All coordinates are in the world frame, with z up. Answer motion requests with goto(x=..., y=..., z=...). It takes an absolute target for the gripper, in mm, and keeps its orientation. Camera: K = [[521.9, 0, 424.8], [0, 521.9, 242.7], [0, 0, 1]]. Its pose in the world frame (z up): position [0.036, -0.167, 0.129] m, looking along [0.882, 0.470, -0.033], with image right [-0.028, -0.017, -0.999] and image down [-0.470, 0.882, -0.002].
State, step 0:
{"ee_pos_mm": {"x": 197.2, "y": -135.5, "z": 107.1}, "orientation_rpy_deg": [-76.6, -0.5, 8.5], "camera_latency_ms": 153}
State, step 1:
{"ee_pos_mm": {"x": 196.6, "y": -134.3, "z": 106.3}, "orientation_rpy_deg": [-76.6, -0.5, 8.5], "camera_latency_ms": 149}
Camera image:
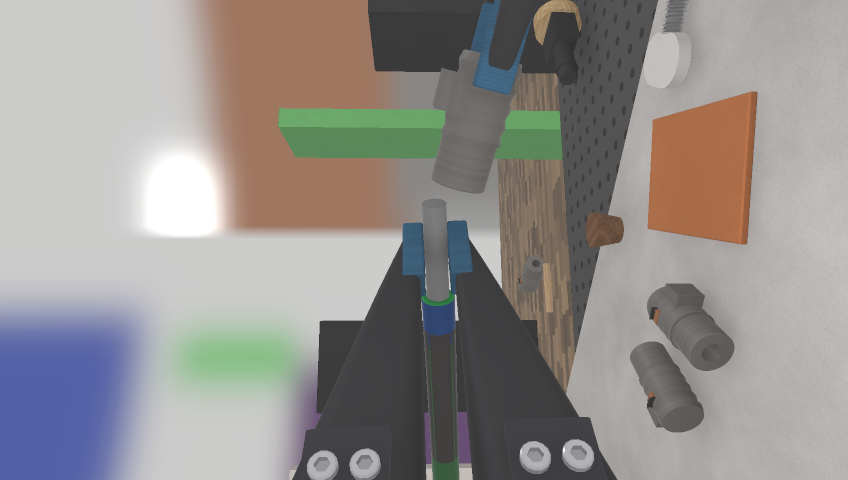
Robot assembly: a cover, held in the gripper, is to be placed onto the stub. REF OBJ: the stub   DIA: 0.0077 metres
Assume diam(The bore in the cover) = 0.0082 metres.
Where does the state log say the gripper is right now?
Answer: {"x": 196.6, "y": -134.3, "z": 106.3}
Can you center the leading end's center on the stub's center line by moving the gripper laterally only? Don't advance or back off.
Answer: goto(x=189.4, y=-133.8, z=114.3)
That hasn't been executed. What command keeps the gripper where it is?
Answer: goto(x=196.6, y=-134.3, z=106.3)
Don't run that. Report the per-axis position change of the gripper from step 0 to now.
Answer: {"x": -0.6, "y": 1.2, "z": -0.8}
